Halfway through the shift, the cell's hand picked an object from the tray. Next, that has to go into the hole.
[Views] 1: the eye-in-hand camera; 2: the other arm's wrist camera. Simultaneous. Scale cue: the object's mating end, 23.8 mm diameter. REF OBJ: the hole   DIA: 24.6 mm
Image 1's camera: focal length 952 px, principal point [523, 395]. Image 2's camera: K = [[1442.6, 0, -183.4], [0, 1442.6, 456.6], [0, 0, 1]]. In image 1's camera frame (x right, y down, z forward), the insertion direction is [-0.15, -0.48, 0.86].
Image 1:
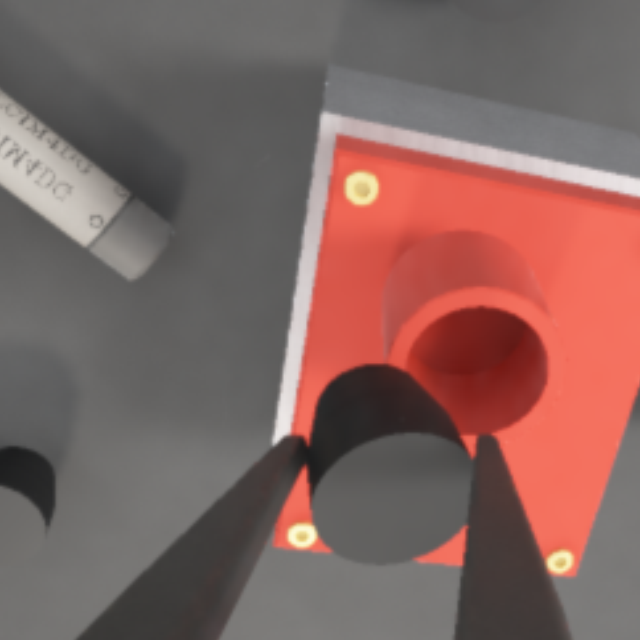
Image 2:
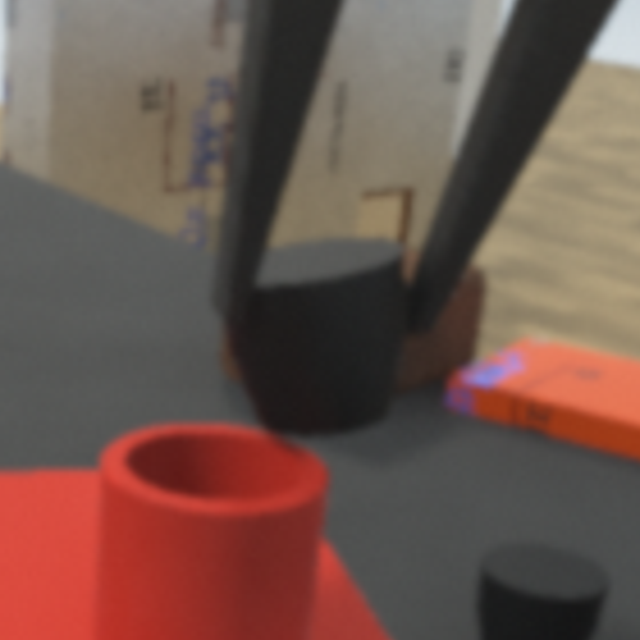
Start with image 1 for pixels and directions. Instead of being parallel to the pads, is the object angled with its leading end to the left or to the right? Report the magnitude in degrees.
18° left
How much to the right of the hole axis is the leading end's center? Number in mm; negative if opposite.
-18.4
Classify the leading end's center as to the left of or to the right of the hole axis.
left
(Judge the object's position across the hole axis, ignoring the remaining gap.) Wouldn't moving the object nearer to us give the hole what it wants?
Yes
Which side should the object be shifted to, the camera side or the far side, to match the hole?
The camera side, 1.8 mm.
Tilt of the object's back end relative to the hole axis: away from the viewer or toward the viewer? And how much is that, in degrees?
8° away
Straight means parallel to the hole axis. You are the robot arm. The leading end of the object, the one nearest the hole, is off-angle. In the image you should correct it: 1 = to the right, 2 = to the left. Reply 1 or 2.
1
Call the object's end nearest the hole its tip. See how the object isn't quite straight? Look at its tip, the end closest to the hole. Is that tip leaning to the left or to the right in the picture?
Left
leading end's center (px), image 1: [370, 409]
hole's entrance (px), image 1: [477, 373]
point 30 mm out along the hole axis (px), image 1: [501, 471]
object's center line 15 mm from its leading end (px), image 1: [387, 467]
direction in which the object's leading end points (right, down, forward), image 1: [-0.30, -0.58, 0.76]
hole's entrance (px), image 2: [213, 464]
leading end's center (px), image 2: [324, 415]
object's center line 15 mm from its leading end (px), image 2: [313, 315]
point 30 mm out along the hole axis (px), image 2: [231, 256]
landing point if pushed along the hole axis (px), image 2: [321, 442]
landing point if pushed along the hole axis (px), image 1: [369, 397]
